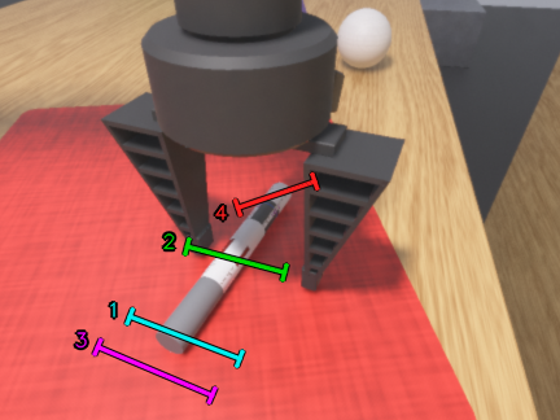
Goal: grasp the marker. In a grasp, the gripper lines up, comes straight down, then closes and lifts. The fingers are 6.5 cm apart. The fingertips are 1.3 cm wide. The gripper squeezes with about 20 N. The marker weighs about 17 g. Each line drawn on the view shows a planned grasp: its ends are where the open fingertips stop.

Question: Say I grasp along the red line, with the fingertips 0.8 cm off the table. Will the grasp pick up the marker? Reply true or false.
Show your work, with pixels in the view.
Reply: Open fingertips: [237, 207] and [314, 181]
Way in: clear.
The fingers overlap it by 0.8 cm from their tips.
They meet a corner or a slope.
That's too steep for friction to hold.
Answer: false
